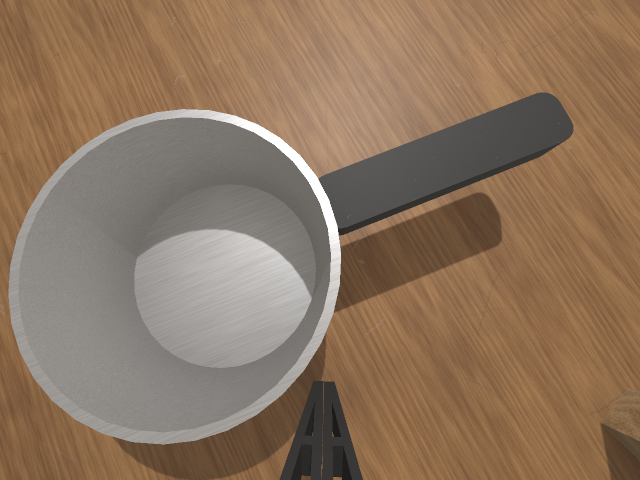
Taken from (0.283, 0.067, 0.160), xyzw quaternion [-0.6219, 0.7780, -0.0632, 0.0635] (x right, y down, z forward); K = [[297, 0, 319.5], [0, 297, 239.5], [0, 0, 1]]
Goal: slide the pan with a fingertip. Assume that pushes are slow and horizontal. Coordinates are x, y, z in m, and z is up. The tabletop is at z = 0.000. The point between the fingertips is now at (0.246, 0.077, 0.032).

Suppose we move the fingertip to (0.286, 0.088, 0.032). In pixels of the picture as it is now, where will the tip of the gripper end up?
(276, 298)

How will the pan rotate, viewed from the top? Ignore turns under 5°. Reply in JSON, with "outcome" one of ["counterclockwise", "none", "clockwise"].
{"outcome": "counterclockwise"}
